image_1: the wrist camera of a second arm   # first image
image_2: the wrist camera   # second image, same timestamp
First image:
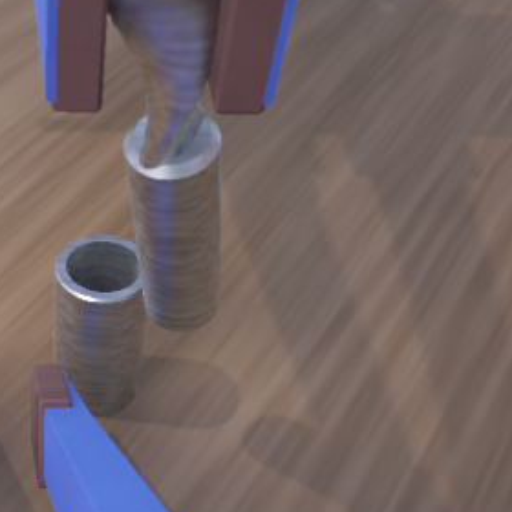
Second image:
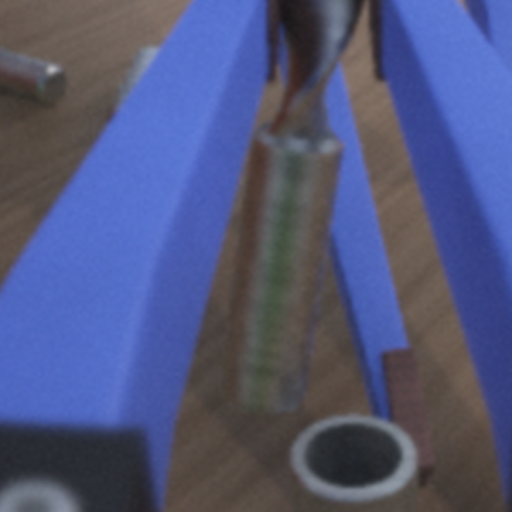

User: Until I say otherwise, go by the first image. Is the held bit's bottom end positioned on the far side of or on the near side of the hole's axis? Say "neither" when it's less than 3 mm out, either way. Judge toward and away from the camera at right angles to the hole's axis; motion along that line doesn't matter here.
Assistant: near side

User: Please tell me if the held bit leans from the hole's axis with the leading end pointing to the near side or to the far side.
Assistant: far side

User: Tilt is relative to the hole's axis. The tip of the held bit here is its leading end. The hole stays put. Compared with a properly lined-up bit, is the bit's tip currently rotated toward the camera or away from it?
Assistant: The tip is rotated 14° away from the camera.
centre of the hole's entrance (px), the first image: (103, 266)
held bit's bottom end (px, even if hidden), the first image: (181, 303)
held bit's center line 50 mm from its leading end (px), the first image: (168, 87)
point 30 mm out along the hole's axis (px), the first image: (113, 124)
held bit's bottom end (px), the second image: (259, 400)
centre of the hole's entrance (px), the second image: (353, 454)
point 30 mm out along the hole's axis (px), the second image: (350, 281)
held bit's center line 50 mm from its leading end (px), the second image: (308, 70)
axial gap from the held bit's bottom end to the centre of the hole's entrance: 0.001 m
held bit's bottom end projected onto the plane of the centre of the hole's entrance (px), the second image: (260, 407)
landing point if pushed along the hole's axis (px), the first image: (180, 309)

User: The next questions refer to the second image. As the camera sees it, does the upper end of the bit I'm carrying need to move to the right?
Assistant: No

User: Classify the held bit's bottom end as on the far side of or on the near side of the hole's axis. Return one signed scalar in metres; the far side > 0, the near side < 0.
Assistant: 0.011
